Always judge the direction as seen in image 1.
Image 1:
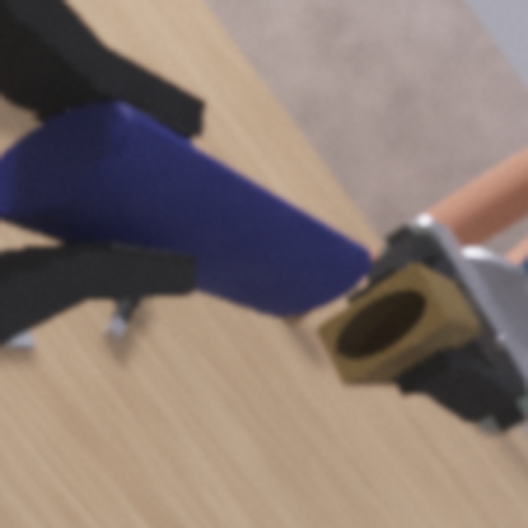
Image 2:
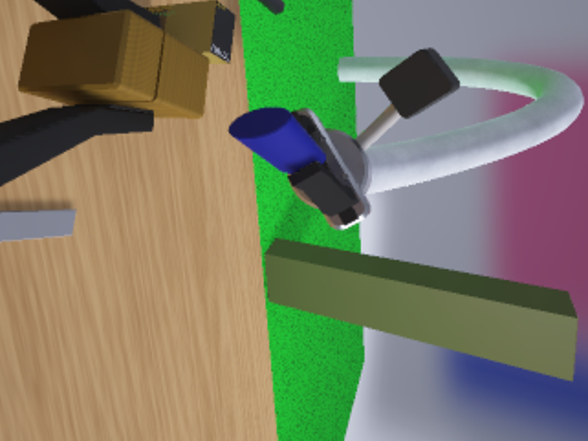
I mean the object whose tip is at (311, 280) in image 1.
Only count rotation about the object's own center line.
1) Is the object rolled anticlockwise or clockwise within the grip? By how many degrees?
18.5° anticlockwise
